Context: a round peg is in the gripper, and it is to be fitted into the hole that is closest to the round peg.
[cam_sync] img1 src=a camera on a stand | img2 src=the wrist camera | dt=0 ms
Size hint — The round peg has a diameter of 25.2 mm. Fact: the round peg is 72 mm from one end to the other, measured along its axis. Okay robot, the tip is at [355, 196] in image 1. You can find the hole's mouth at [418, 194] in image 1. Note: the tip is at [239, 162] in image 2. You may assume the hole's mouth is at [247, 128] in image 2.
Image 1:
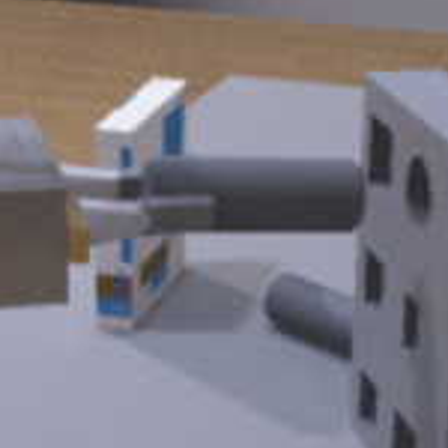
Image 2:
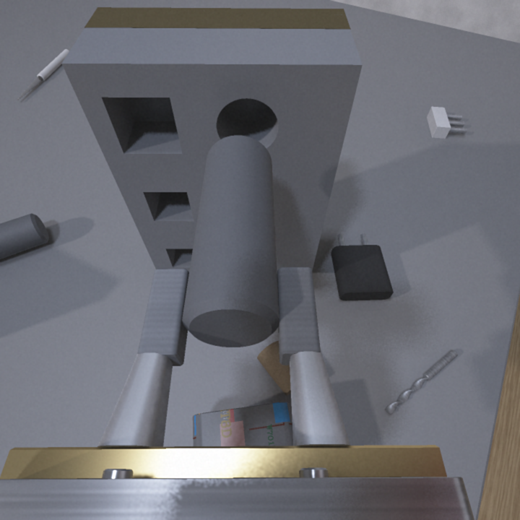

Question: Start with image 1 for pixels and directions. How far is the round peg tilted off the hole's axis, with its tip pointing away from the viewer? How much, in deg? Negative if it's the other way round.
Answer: 1.5
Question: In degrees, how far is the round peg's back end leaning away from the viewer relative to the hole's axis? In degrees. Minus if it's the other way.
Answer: -1.5
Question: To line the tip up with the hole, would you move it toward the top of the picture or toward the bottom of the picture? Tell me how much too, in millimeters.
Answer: 0.5 mm down
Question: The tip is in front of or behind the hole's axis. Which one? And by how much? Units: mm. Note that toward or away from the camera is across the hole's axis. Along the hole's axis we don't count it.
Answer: 2.7 mm behind
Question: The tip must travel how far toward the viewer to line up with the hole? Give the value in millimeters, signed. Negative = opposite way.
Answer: 2.7
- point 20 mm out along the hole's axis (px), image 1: [361, 197]
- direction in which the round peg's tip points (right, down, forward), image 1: [0.97, -0.01, 0.24]
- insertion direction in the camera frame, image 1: [0.97, -0.07, 0.21]
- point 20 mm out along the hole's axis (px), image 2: [246, 159]
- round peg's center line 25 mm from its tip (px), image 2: [237, 206]
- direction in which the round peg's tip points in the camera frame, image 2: [-0.01, -0.79, 0.62]
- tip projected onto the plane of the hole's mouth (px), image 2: [241, 128]
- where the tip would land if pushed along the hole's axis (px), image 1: [415, 193]
